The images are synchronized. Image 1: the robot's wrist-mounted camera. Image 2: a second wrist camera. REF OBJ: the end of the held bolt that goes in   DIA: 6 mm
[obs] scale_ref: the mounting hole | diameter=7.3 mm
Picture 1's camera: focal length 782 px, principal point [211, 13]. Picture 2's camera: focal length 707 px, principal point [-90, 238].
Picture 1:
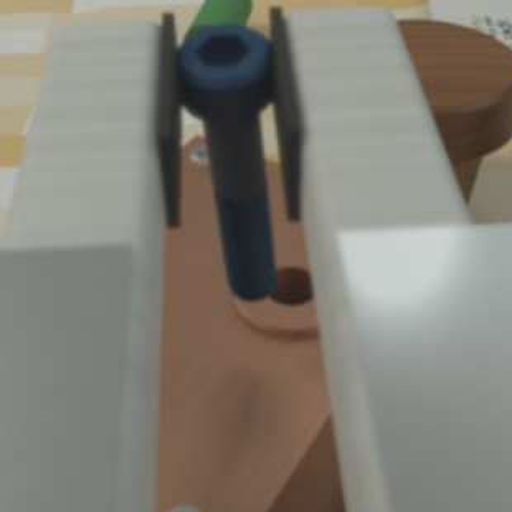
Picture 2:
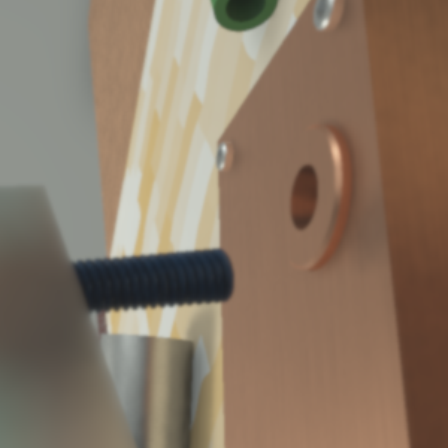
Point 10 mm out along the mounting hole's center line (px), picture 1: [289, 225]
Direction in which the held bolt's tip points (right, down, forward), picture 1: [0.11, 0.80, 0.59]
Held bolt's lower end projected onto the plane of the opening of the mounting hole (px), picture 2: [311, 282]
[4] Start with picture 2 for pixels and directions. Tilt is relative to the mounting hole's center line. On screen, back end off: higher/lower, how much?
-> Lower, 9°
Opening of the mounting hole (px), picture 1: [291, 285]
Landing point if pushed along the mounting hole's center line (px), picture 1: [255, 336]
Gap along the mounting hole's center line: 0.9 cm
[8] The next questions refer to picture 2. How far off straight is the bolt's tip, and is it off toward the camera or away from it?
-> 9°, away from the camera
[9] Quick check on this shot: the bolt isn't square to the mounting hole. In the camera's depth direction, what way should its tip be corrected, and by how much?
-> Toward the camera, 9°
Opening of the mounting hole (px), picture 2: [303, 197]
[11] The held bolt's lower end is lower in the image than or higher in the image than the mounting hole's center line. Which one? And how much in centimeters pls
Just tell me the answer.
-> Lower, 0.9 cm
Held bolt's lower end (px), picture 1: [252, 281]
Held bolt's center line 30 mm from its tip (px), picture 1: [228, 94]
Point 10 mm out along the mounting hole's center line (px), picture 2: [207, 191]
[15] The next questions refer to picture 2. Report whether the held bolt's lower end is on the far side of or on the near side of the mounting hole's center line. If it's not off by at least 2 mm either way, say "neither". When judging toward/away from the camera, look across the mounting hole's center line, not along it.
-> Near side
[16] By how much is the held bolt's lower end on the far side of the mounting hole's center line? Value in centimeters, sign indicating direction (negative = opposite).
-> -0.4
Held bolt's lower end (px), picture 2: [222, 275]
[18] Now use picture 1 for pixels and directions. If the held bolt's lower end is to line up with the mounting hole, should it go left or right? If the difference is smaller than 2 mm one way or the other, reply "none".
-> Right
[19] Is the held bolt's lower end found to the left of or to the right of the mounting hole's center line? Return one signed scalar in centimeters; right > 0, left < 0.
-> -0.5
